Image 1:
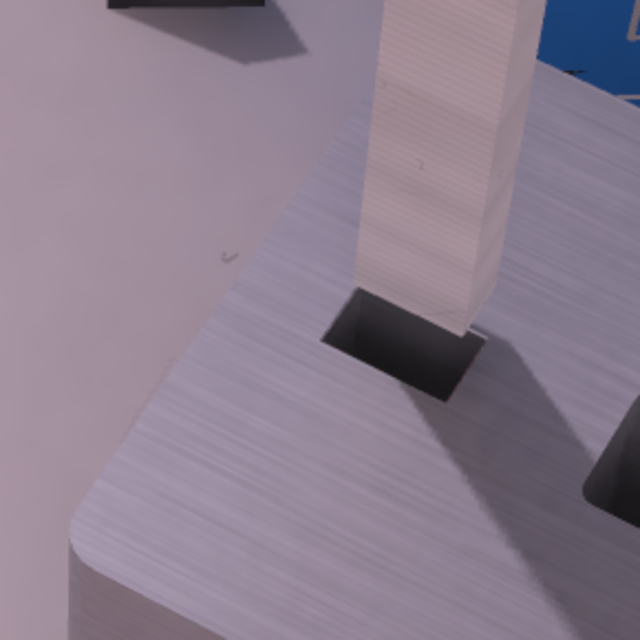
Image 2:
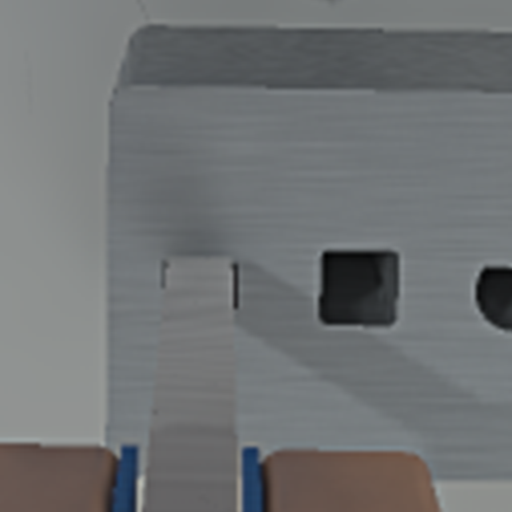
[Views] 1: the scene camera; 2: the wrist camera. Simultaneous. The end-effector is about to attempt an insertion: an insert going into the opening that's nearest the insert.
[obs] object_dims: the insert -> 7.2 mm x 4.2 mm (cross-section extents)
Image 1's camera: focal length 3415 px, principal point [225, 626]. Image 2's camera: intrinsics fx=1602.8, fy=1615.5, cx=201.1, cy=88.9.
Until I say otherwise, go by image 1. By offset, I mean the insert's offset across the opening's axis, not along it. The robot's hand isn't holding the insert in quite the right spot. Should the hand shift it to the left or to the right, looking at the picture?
It should shift it to the left.

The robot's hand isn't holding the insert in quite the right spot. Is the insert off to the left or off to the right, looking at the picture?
It's off to the right.

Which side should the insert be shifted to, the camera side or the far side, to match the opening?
The camera side, 2 mm.

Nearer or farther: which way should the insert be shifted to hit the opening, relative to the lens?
Nearer

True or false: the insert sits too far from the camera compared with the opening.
True
